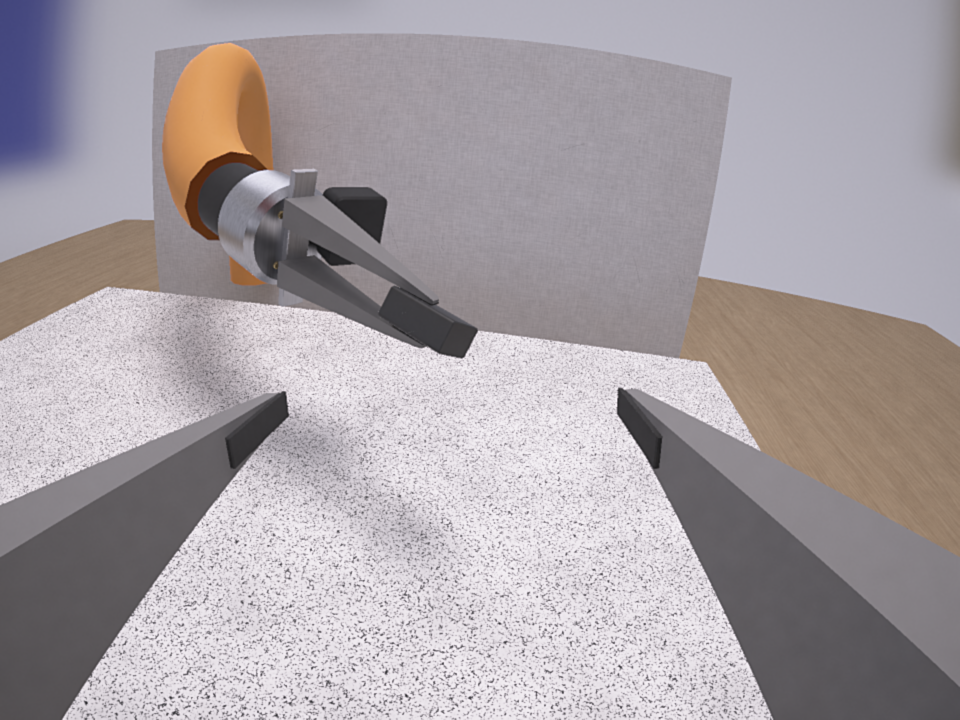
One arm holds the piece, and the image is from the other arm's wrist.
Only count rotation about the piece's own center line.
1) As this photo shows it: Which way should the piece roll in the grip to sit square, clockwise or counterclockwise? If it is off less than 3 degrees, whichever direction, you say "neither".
counterclockwise

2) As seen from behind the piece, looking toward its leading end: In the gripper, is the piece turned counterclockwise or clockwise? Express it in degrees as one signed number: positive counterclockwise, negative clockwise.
24.6

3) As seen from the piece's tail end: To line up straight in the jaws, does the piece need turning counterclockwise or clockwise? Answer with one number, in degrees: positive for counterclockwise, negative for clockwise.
-24.6
